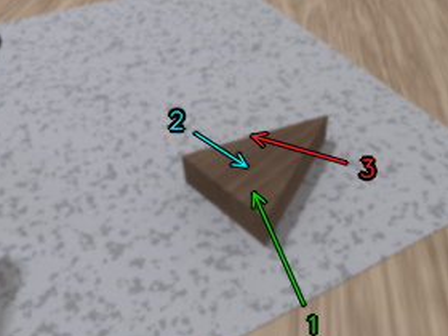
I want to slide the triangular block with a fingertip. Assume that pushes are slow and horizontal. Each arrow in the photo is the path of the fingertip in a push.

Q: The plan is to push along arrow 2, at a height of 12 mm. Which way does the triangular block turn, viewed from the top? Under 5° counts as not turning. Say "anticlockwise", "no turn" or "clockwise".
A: anticlockwise
